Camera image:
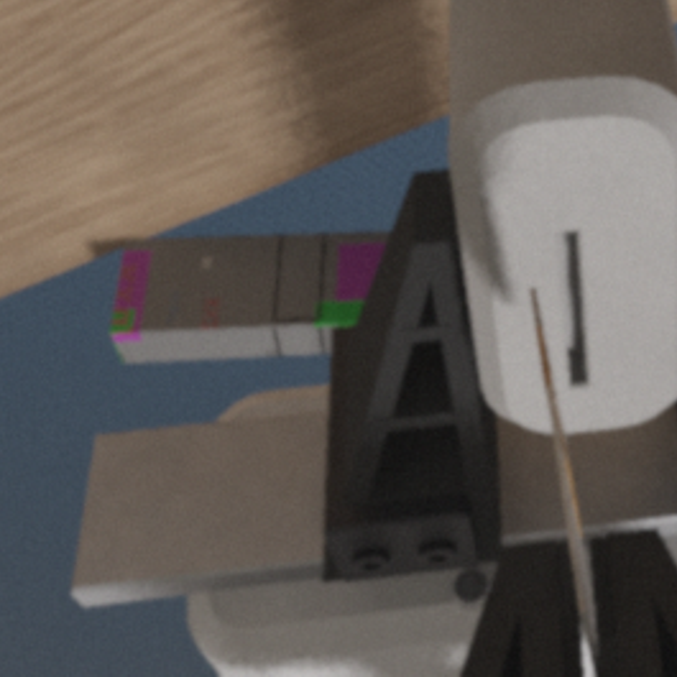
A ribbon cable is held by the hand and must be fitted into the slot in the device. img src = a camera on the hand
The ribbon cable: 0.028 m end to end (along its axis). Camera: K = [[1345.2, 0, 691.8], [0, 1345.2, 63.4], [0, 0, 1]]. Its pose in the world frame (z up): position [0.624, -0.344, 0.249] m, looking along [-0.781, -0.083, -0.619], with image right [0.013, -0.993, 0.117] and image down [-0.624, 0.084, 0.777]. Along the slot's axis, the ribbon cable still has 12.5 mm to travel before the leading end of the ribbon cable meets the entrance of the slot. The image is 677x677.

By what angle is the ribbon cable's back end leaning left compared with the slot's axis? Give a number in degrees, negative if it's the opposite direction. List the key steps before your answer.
Leading end at (548, 369)
20 mm back along its center line: (581, 579)
If it were straight, that would be at (563, 582)
The difference has a component of 18.5 px right
At about 13.52 px/mm, that's 18.5 / 13.52 = 1.4 mm
Its back end leans asin(1.4 / 20) = 4° that way, so its leading end points left
Answer: -4
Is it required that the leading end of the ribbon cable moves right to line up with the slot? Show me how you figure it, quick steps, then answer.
Leading end at (548, 369), slot at (573, 314)
Gap along the axis ≈ 12.5 mm
Pushed straight in, it lands at (541, 262)
Its miss has a component of 27.9 px left
Scale that way ≈ 10.59 px/mm
Offset = 27.9 / 10.59 = 2.6 mm
Answer: yes
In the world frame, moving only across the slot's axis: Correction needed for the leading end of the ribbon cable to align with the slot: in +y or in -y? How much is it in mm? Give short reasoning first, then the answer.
Move right ≈ 2.6 mm, along [-0.03, -1.00, -0.01]
Move away from the camera ≈ 7.6 mm, along [-0.98, 0.02, 0.22]
y: 2.6 × -1.0 + 7.6 × 0.02 = -2.4 mm
Answer: 2.4 mm -y
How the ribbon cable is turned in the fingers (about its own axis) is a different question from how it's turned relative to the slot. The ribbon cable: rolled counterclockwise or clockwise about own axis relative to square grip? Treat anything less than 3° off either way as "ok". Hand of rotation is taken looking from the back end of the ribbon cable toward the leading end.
counterclockwise
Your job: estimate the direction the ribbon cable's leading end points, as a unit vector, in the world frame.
[-0.22, 0.09, -0.97]
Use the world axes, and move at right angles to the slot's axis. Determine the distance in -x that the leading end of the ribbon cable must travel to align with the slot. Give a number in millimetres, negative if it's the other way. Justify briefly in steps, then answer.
Move right ≈ 2.6 mm, along [-0.03, -1.00, -0.01]
Move away from the camera ≈ 7.6 mm, along [-0.98, 0.02, 0.22]
x: 2.6 × -0.03 + 7.6 × -0.98 = -7.5 mm
Answer: 7.5
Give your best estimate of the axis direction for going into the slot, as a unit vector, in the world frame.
[-0.22, 0.02, -0.98]
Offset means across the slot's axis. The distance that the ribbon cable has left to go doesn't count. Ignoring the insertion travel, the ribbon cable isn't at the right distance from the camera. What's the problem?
It's too close to the camera.
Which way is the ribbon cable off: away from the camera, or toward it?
toward
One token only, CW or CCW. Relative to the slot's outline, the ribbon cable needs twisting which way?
CW
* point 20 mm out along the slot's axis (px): (589, 492)
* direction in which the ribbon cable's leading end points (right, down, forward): [-0.20, -0.61, 0.76]
